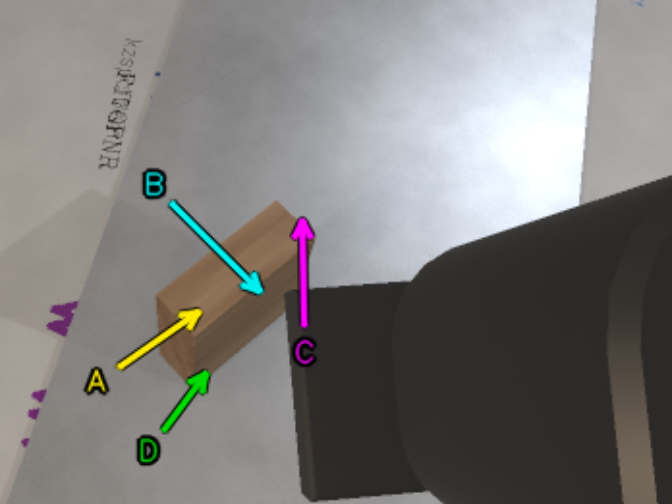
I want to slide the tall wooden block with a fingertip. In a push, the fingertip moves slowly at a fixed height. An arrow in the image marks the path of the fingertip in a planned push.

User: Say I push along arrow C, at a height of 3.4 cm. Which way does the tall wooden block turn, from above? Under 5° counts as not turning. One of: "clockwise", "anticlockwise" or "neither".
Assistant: anticlockwise

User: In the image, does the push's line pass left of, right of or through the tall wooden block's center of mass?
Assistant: Right of it

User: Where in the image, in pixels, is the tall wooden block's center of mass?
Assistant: [232, 299]

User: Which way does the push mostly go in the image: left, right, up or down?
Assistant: up

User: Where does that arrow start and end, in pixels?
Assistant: From [304, 324] to [302, 221]
